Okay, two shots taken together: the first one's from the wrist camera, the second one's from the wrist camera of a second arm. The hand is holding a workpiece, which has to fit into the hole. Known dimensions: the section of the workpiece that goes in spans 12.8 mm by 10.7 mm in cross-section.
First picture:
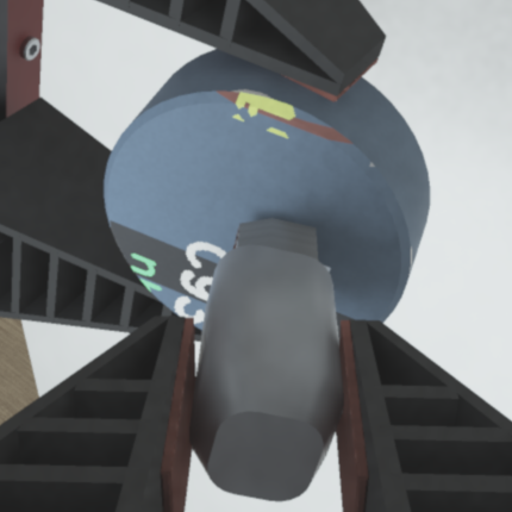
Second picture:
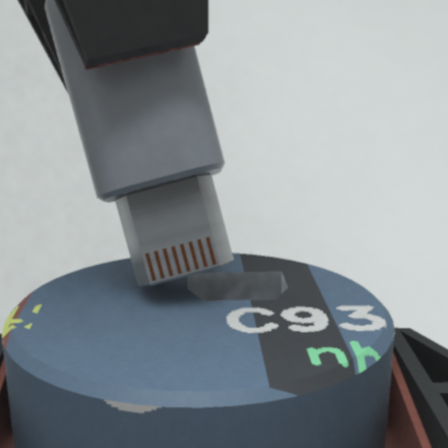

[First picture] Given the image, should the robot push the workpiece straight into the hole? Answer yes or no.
No. Tilt the workpiece's back end 13.2° to the left and 15.8° further from the camera, pivoting on its leading end. Shift the workpiece 4 mm to the right and 6 mm further from the camera. Then slide it straight in.
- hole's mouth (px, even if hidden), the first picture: (284, 284)
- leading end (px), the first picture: (268, 256)
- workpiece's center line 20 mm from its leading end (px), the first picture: (267, 336)
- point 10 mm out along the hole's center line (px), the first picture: (263, 328)
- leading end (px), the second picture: (186, 273)
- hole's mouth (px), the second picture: (237, 285)
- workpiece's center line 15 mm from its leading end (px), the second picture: (156, 161)
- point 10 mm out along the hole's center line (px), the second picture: (237, 213)
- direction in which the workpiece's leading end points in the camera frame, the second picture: [0.26, 0.96, 0.07]
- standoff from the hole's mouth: 3 mm
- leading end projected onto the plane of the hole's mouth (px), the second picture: (186, 294)
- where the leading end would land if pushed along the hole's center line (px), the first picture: (274, 244)

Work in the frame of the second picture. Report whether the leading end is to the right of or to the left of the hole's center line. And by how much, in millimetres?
7 mm left
